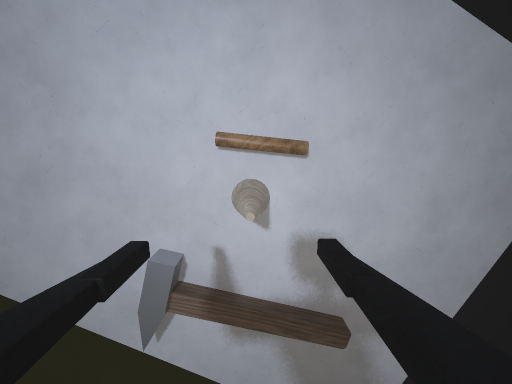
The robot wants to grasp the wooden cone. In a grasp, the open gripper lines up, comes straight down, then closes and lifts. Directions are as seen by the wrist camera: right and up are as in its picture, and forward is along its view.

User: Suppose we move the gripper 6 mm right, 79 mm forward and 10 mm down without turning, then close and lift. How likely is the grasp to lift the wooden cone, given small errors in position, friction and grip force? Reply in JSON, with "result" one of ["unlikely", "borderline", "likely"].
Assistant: {"result": "unlikely"}

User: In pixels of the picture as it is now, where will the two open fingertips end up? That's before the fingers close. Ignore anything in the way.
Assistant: [199, 236] and [298, 235]
